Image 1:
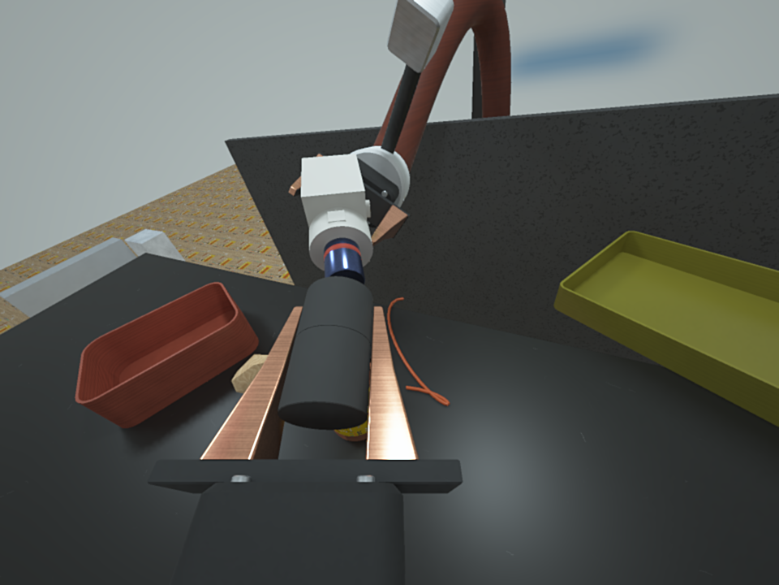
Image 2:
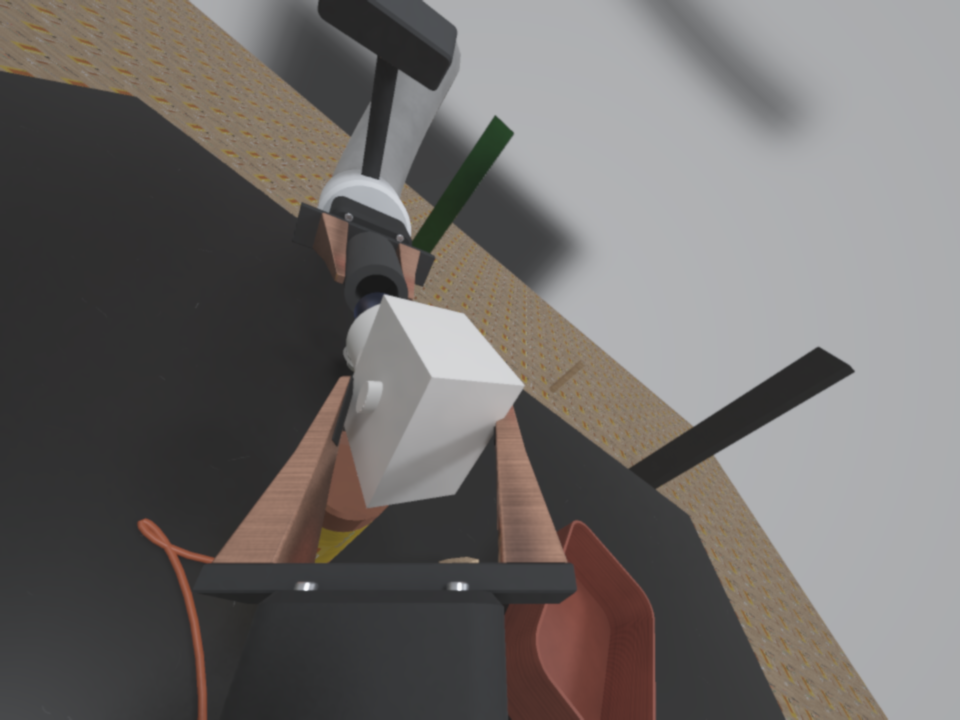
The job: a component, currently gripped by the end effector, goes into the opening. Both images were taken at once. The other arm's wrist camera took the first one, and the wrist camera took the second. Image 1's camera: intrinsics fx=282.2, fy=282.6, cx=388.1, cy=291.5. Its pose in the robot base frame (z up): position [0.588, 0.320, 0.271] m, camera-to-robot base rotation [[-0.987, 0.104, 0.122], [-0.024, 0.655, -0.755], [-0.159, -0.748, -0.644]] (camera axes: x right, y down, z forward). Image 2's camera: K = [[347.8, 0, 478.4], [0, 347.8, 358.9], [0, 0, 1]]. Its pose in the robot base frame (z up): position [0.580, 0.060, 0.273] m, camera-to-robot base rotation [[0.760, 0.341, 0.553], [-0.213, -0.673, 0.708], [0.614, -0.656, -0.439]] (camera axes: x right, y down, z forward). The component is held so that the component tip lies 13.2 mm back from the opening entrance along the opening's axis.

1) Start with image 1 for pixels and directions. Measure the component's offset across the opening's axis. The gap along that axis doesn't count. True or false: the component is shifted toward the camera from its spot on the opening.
False
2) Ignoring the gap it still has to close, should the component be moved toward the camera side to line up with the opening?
Yes
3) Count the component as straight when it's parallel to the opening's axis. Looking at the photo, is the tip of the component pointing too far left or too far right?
It's pointing too far right.
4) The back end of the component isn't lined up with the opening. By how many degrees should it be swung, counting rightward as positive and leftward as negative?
+10°
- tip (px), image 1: [345, 283]
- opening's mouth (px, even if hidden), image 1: [340, 299]
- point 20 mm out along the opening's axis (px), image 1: [344, 269]
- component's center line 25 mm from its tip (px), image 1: [341, 251]
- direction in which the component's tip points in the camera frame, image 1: [0.18, 0.75, -0.63]
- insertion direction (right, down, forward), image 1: [0.00, 0.76, -0.65]
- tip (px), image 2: [375, 311]
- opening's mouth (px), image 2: [377, 294]
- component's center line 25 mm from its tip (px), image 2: [390, 339]
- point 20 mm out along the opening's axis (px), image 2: [380, 312]
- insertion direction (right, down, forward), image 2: [-0.30, -0.57, 0.76]
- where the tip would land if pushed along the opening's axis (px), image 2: [373, 299]
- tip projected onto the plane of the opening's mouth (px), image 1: [342, 303]
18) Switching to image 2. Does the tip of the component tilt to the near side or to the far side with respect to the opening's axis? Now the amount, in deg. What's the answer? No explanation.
near side, 4°
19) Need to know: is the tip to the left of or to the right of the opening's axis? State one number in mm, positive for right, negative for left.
-2.2
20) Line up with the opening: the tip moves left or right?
right
